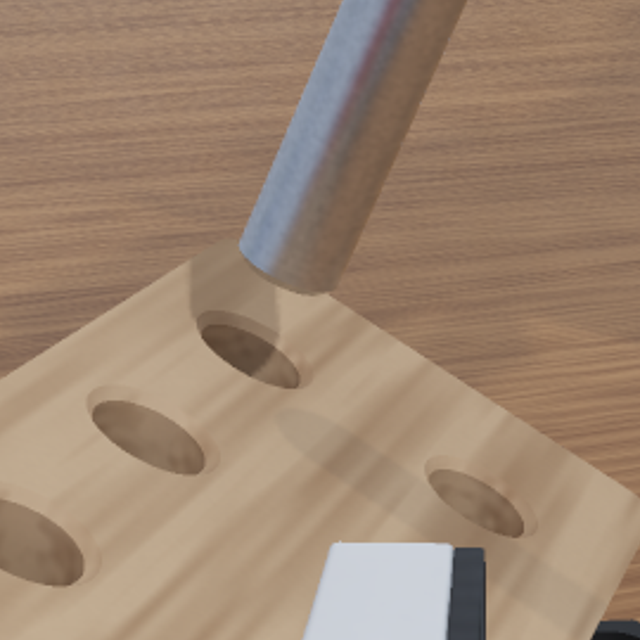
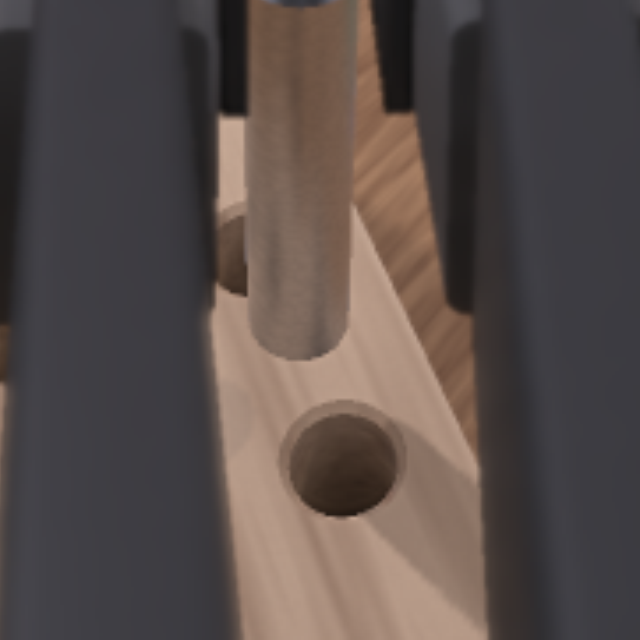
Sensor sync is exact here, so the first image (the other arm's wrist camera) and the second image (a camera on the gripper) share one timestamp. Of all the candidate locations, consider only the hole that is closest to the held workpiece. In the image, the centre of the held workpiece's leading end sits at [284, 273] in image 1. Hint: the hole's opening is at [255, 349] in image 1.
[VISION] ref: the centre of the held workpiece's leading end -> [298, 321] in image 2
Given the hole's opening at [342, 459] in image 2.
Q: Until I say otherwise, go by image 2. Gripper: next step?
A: Swing the held workpiece's rear end 5° left, pivoting on its leading end. Move the held workpiece 2 mm right and 8 mm closer to the camera. Then slide it straight in.
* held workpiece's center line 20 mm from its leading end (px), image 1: [374, 69]
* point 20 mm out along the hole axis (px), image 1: [354, 171]
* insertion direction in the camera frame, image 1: [-0.49, 0.76, 0.42]
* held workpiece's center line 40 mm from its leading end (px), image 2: [299, 34]
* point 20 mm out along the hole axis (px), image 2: [325, 340]
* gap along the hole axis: 11 mm
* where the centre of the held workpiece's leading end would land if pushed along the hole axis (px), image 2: [308, 387]
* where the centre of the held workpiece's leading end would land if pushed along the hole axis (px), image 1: [228, 375]
